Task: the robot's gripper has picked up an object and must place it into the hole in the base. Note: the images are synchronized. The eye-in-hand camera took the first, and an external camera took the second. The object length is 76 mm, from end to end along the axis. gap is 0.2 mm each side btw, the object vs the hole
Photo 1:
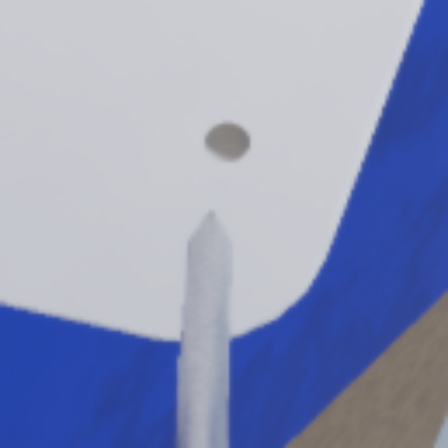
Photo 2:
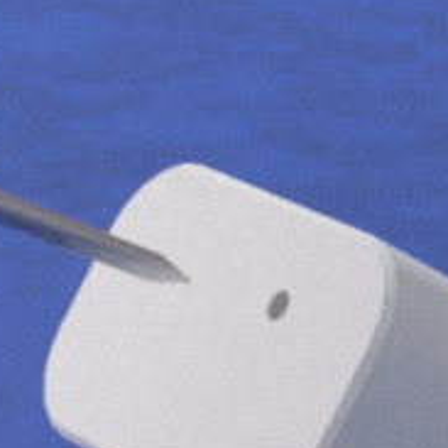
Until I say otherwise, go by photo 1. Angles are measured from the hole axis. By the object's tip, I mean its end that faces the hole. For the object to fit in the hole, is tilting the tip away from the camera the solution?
No
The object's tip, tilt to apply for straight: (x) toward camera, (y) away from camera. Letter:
x
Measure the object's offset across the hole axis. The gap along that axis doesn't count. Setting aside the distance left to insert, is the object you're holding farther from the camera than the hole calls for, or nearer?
Nearer
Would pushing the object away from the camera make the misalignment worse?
No
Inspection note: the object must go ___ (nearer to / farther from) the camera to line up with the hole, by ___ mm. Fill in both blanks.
Farther from, 1 mm
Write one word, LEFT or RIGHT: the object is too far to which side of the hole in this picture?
LEFT
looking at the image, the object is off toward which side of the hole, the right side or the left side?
the left side
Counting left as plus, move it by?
-2 mm
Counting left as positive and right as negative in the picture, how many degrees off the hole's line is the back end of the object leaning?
5°
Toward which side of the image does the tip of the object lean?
Right
